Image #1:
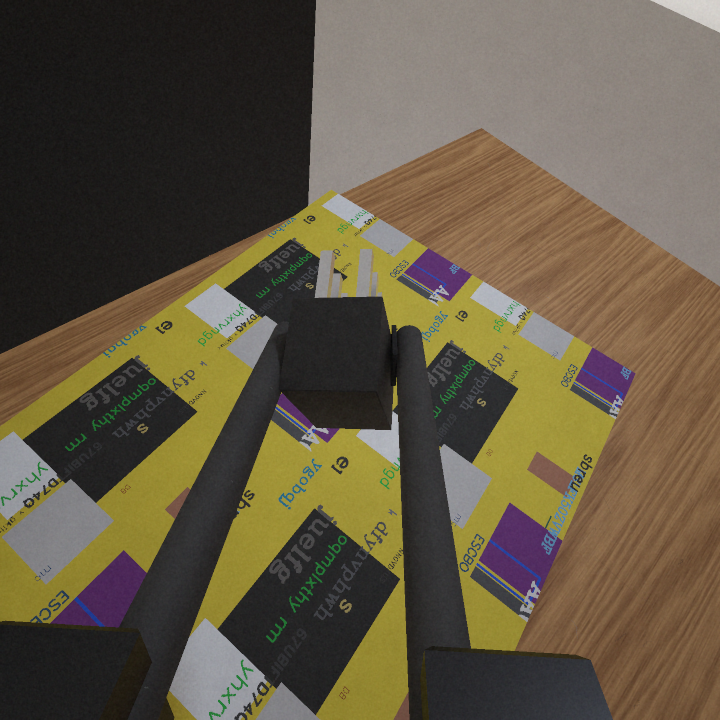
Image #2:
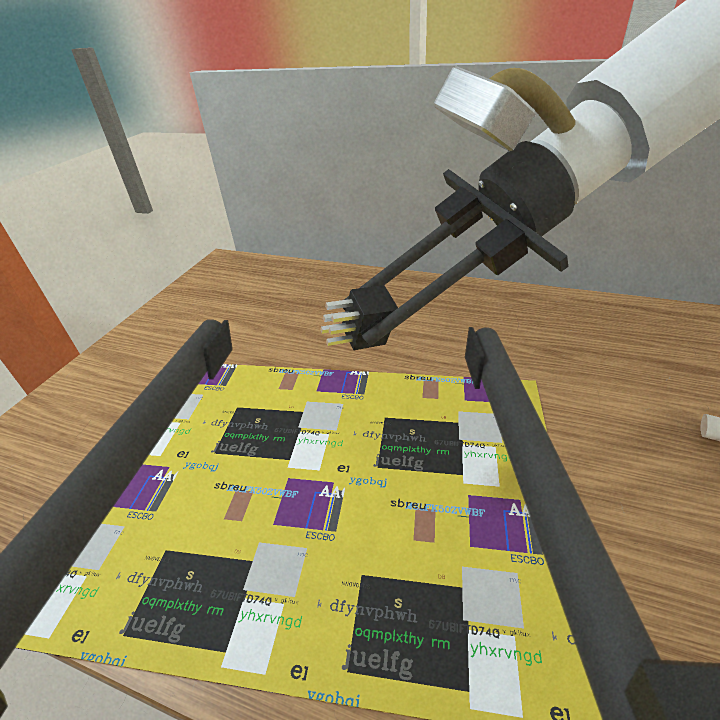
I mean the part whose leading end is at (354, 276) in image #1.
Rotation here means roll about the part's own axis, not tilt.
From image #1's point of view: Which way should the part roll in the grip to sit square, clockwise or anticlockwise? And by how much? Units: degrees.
8 deg clockwise
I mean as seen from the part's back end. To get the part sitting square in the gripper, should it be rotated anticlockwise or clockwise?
clockwise
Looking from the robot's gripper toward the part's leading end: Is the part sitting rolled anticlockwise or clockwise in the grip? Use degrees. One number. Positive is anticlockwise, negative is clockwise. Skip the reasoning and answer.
8
